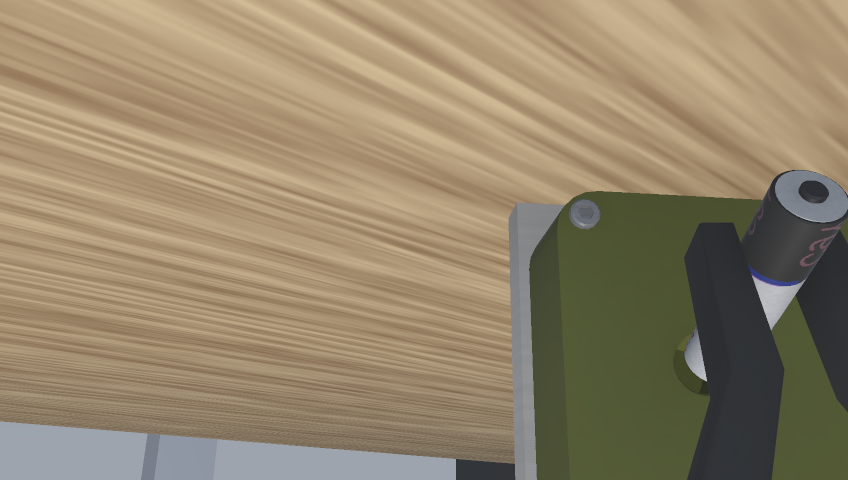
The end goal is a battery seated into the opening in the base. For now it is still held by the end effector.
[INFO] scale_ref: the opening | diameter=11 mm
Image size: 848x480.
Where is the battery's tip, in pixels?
[713, 359]
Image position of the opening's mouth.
[703, 364]
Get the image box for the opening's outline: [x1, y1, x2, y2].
[674, 335, 731, 393]
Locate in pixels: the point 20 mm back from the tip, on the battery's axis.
[750, 296]
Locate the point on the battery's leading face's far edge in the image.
[735, 350]
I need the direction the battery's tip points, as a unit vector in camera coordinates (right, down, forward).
[0.00, 0.63, 0.77]
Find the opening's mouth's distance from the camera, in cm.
14.9 cm
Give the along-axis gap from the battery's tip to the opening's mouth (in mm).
4.1
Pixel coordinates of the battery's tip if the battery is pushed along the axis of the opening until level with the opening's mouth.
[703, 363]
